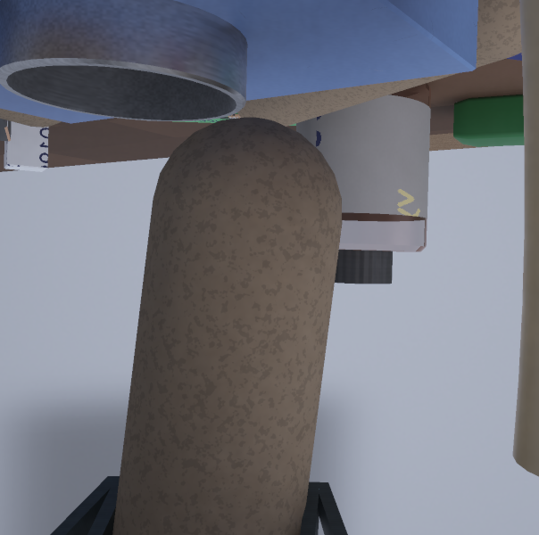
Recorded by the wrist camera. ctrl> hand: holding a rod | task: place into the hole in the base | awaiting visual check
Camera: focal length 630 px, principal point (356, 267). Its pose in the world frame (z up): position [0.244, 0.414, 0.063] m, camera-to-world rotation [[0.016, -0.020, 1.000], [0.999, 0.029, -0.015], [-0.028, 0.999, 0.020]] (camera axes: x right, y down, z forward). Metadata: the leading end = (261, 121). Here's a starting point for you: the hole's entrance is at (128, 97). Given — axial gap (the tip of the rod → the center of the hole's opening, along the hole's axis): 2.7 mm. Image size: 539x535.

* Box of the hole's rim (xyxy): [7, 65, 236, 120]
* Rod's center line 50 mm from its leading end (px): (214, 500)
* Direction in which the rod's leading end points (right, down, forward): [0.13, -0.99, -0.03]
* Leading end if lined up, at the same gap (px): (127, 118)
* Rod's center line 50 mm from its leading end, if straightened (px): (251, 504)
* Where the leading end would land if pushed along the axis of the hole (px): (261, 100)
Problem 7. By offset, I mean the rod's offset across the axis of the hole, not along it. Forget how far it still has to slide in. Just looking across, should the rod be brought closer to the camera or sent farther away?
farther away
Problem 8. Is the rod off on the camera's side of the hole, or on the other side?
the camera's side
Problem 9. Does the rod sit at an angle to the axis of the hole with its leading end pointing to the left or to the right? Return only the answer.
Right
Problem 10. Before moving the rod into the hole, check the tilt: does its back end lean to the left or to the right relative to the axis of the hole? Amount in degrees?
Left, 5 degrees
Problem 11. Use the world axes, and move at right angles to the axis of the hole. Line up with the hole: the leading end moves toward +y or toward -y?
-y
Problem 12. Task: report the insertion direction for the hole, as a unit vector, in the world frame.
[0.00, 0.00, -1.00]
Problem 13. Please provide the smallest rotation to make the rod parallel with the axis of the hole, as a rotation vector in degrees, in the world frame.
[-6, 0, 0]
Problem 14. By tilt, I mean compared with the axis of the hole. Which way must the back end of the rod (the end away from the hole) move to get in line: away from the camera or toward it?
Toward it
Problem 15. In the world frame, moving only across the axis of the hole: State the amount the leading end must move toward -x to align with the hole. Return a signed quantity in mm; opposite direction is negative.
0
